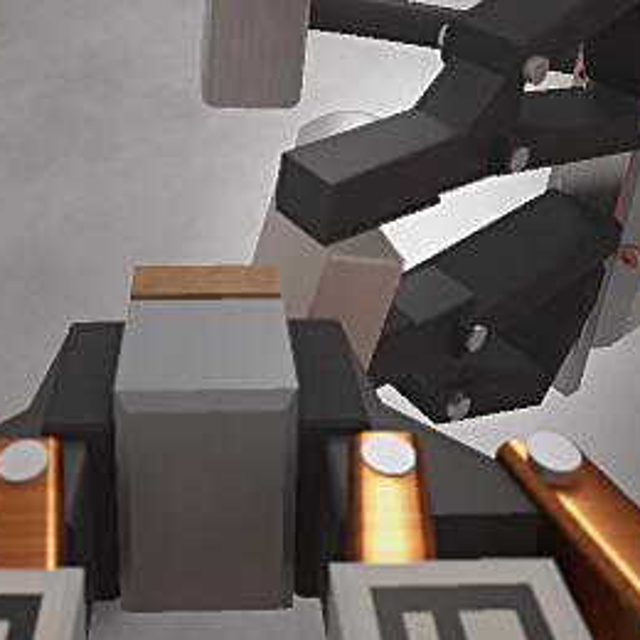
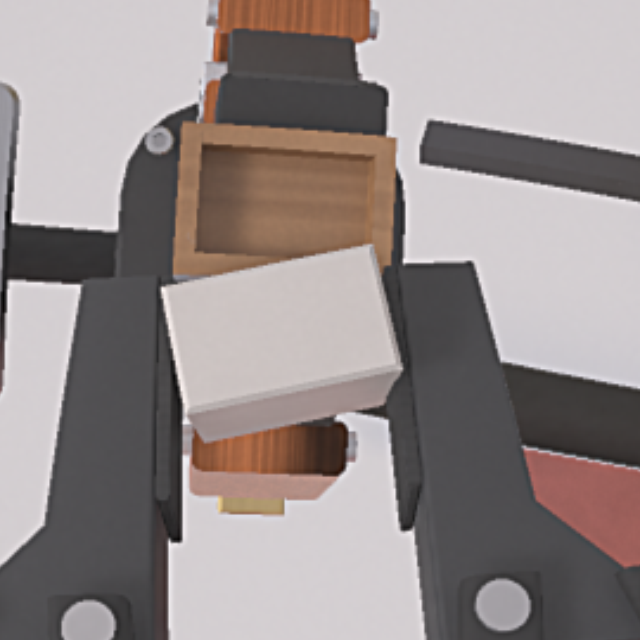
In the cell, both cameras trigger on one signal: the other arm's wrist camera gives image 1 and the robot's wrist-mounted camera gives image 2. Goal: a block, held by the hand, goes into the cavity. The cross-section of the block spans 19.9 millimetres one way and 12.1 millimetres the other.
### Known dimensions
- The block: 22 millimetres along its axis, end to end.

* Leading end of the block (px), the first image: (347, 322)
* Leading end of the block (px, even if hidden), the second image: (282, 371)
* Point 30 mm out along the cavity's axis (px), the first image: (205, 240)
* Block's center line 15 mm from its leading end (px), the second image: (281, 343)
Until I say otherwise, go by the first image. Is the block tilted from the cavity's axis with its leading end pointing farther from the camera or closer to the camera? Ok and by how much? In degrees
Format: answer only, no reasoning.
9° farther
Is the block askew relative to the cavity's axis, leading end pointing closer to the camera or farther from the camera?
Farther
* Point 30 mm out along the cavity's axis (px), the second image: (319, 164)
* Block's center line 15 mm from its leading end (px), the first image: (309, 256)
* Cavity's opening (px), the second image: (286, 202)
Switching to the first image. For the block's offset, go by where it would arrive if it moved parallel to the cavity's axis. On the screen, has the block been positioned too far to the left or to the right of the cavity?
It has been positioned too far to the right.
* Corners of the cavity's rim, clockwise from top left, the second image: (201, 143), (376, 155), (370, 263), (194, 252)
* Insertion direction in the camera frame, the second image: [-0.14, -0.03, 0.99]
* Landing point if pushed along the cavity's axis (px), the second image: (277, 369)
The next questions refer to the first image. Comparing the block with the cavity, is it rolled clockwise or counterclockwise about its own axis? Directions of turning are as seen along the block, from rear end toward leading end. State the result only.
Counterclockwise
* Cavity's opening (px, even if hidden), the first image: (206, 356)
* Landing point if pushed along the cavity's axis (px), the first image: (357, 354)
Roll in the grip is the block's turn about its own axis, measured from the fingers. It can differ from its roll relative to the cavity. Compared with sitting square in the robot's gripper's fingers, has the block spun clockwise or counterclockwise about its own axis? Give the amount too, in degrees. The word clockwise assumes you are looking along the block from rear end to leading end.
9° counterclockwise
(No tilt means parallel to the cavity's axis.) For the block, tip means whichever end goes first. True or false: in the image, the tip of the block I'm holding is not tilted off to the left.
True
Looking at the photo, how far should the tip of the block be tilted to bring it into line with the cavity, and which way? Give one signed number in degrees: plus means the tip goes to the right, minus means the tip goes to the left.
-12°
